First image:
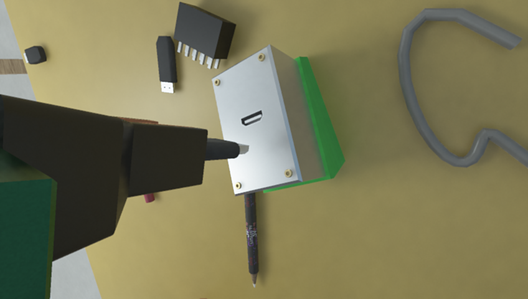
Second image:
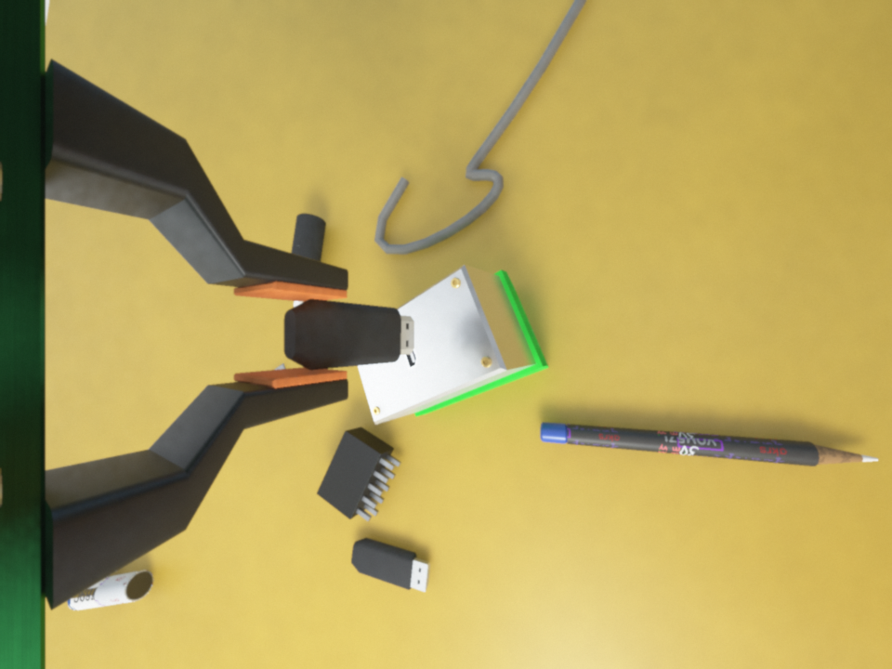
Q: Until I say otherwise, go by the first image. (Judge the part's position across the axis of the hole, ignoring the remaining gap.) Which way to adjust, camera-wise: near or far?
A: Far.
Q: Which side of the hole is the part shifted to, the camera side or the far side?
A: The camera side, 5.7 mm.
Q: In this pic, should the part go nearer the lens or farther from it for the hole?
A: Farther
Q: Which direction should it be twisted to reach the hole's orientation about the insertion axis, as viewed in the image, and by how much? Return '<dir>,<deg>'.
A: counterclockwise,24
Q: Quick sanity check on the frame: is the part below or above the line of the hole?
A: Below
